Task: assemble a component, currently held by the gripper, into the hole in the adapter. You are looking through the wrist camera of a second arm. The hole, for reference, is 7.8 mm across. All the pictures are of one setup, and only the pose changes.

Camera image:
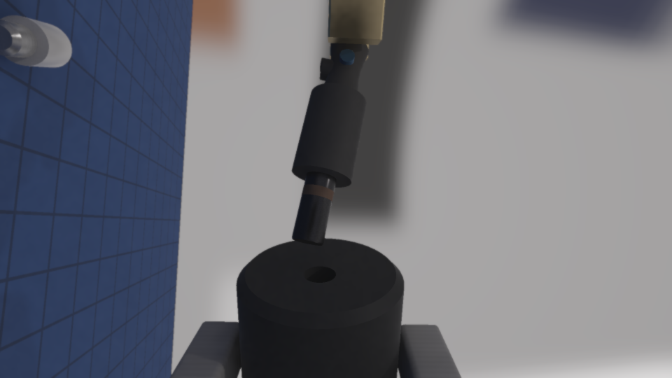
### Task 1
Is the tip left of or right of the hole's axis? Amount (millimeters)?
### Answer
3 mm left
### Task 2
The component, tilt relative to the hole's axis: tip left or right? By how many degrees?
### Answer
12° left

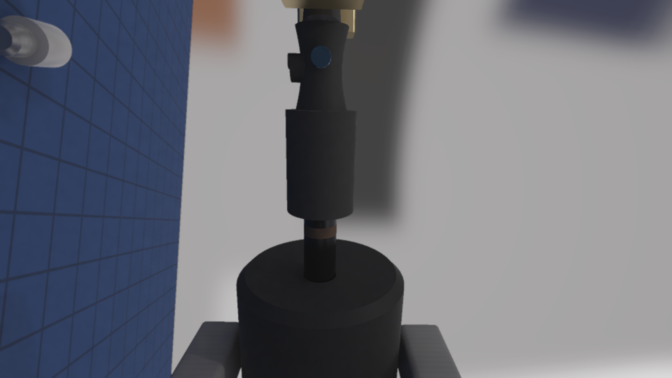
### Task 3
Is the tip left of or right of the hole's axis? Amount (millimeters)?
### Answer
0 mm
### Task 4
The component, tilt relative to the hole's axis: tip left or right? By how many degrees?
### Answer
0°

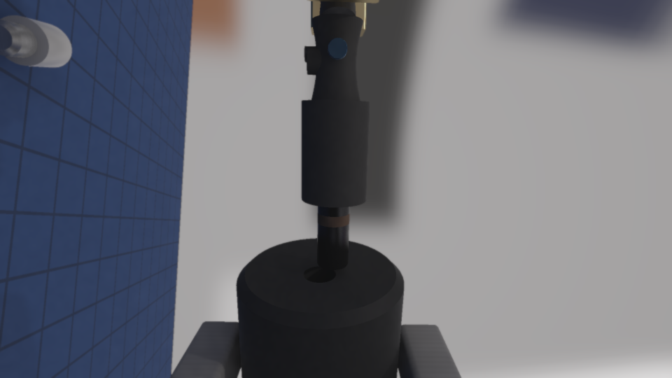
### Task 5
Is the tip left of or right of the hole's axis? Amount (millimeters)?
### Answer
3 mm right
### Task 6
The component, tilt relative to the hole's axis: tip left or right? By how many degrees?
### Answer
0°

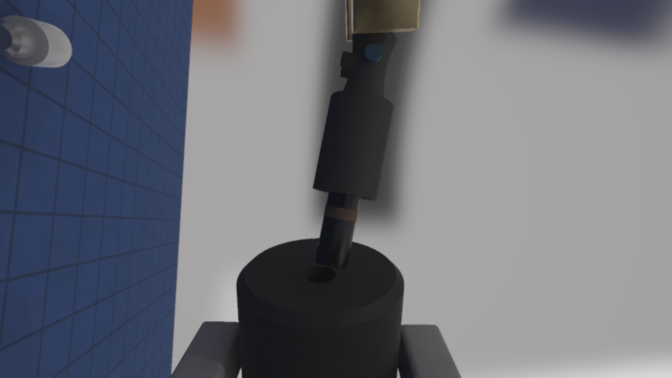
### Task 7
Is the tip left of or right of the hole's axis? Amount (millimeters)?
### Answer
3 mm right
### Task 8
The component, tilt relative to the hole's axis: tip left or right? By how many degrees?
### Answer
10° left
